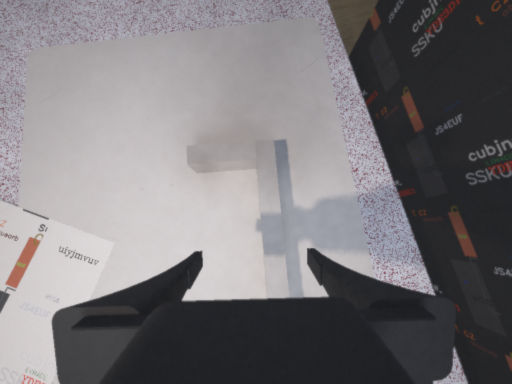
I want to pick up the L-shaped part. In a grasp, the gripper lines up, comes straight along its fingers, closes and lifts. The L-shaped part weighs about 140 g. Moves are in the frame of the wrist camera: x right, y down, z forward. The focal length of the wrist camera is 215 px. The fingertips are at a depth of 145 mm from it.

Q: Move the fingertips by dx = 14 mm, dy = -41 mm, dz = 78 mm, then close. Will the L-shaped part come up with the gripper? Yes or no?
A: Yes

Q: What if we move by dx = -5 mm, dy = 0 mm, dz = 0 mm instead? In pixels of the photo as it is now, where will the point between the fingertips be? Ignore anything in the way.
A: (247, 257)

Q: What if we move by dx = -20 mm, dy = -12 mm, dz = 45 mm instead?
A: (232, 228)
